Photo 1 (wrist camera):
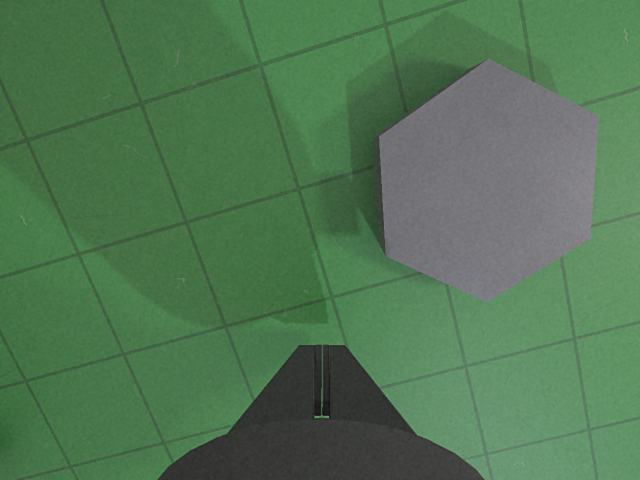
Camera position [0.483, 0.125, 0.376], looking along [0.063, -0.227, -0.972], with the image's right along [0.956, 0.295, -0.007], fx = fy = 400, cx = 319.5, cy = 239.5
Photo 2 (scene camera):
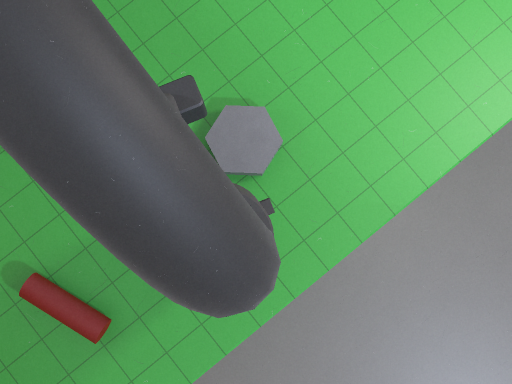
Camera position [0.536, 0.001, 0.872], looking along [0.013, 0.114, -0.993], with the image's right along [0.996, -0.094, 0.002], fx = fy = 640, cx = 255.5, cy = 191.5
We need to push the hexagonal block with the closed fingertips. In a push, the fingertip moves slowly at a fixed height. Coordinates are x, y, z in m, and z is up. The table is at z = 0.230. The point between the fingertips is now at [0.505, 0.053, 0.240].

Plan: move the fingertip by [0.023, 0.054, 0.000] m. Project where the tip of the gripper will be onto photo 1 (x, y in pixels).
[431, 235]

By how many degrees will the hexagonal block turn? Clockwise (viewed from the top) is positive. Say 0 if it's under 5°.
0
